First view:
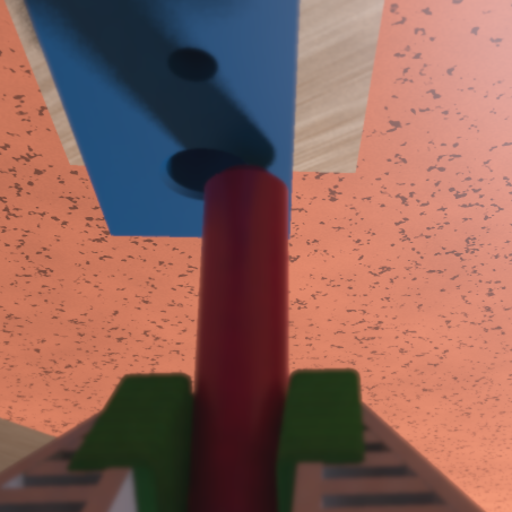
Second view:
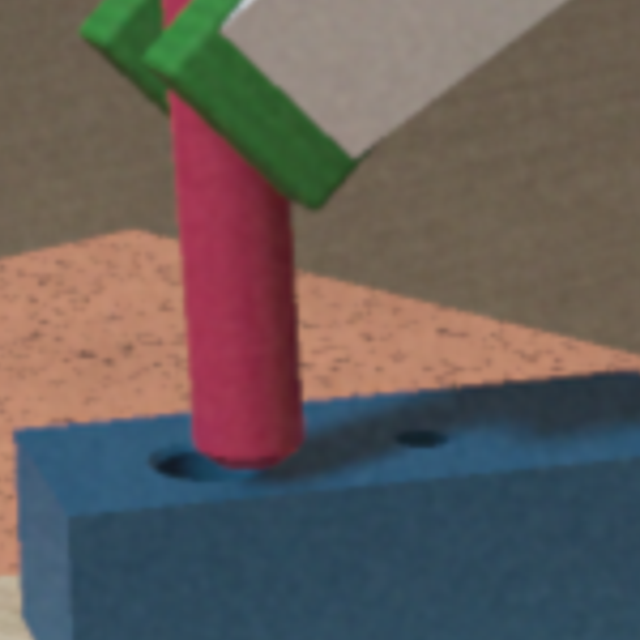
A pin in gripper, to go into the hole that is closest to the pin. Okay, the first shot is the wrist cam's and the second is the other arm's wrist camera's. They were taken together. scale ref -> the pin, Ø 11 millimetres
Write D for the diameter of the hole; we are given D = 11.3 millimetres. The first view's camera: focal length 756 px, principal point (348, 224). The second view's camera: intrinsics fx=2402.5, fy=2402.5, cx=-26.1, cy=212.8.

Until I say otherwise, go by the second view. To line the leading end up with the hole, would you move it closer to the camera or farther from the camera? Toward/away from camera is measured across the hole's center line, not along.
Farther

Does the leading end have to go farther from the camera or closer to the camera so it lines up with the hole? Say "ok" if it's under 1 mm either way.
Farther

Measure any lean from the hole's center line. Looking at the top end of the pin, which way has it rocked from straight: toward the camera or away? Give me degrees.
Toward the camera, 2°

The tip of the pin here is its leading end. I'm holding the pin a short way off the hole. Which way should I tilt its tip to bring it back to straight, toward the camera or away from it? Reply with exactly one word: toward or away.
toward

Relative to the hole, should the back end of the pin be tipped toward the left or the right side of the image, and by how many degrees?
Toward the right side, 2 degrees

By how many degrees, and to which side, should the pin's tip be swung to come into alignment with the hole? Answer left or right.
2 degrees, left
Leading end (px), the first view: (246, 178)
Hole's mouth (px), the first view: (207, 176)
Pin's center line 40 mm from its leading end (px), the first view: (239, 491)
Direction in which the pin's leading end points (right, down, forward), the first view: [-0.04, -0.89, 0.46]
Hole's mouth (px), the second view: (211, 460)
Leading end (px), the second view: (250, 457)
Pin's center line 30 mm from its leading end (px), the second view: (231, 163)
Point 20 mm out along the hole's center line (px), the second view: (207, 269)
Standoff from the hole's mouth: 1.9 mm
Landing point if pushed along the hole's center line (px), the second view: (250, 475)
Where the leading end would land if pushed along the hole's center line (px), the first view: (247, 167)
